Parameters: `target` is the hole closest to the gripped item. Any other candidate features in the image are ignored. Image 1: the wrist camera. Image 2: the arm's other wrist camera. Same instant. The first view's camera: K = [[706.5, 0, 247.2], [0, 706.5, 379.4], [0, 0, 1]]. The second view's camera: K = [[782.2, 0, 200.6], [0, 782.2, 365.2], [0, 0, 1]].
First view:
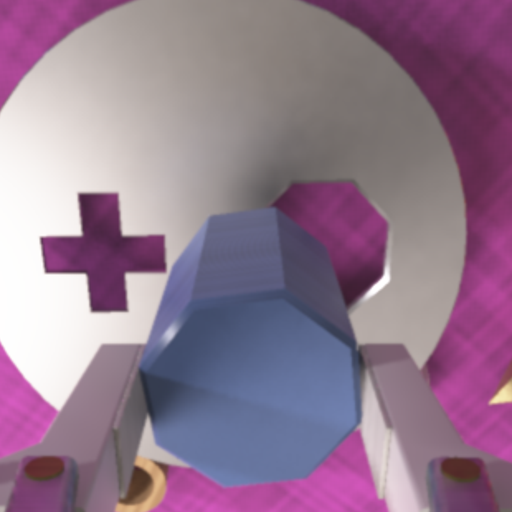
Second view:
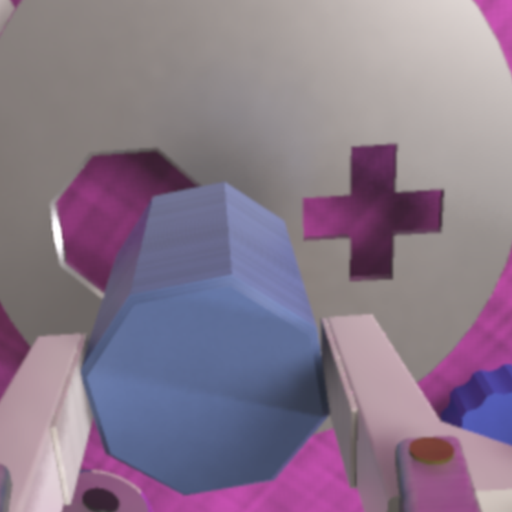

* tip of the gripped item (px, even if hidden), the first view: (252, 285)
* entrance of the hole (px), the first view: (319, 252)
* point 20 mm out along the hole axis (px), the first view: (329, 277)
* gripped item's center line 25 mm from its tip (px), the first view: (252, 326)
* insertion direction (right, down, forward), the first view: [-0.03, -0.46, 0.89]
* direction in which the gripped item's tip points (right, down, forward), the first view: [0.01, -0.45, 0.89]
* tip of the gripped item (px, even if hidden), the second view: (206, 268)
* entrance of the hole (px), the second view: (133, 230)
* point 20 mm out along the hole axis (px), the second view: (122, 256)
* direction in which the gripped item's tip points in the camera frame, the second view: [0.01, -0.45, 0.89]
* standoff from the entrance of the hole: 28.2 mm
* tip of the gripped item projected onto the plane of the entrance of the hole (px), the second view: (210, 229)
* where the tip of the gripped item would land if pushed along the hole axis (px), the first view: (249, 249)
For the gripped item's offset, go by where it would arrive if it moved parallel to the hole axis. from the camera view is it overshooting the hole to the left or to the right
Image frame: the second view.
to the right
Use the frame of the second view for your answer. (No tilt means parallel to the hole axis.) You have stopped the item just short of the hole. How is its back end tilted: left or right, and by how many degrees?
Right, 2°
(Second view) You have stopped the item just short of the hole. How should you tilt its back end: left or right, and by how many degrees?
Left, 2°
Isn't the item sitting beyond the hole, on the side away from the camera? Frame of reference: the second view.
No
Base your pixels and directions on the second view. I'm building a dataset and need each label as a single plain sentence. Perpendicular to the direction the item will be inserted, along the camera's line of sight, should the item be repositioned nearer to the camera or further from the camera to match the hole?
It should be repositioned further from the camera.
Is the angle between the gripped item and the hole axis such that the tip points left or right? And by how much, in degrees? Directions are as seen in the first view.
2° right
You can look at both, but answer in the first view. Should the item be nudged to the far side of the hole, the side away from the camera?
Yes
